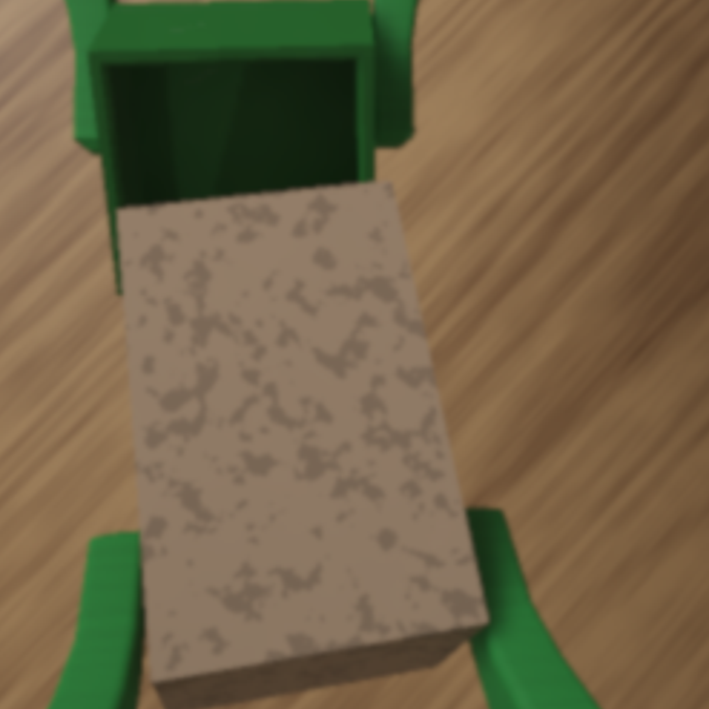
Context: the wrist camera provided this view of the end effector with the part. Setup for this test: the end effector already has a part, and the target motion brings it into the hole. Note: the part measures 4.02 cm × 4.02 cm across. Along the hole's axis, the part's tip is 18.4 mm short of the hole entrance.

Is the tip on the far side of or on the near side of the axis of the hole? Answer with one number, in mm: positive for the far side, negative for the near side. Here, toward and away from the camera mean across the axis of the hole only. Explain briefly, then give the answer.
Tip at (254, 255), hole at (239, 176)
Gap along the axis ≈ 18.4 mm
Pushed straight in, it lands at (261, 202)
Its miss has a component of 22.5 px to the far side
Scale that way ≈ 5.08 px/mm
Offset = 22.5 / 5.08 = 4.4 mm
Answer: 4.4

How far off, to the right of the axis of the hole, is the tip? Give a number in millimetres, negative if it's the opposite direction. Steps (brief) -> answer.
Tip at (254, 255), hole at (239, 176)
Gap along the axis ≈ 18.4 mm
Pushed straight in, it lands at (261, 202)
Its miss has a component of 25.4 px right
Scale that way ≈ 5.74 px/mm
Offset = 25.4 / 5.74 = 4.4 mm
Answer: 4.4

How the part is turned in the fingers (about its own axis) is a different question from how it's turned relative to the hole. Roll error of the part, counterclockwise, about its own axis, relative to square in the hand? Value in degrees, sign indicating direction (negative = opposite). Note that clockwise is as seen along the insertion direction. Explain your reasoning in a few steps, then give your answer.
Across its tip, its midline runs from (127, 270) to (376, 241)
Square in the fingers, that would run from (127, 271) to (377, 240)
So it's rolled about 2° clockwise
Answer: -2

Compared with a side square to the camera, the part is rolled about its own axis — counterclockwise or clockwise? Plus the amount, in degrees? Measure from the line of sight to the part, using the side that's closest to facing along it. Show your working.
Across its tip, its midline runs from (127, 270) to (376, 241)
Square to the camera, that would run from (128, 274) to (377, 237)
So it's rolled about 5° clockwise
Answer: Clockwise, 5°

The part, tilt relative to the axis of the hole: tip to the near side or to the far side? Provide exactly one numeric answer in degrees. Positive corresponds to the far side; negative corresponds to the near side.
-32

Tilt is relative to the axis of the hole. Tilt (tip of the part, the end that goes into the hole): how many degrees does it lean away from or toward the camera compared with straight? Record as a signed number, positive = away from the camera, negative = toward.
-32°

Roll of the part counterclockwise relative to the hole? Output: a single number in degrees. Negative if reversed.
-3
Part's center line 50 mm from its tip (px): (300, 580)
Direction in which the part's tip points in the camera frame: [-0.17, -0.84, 0.51]
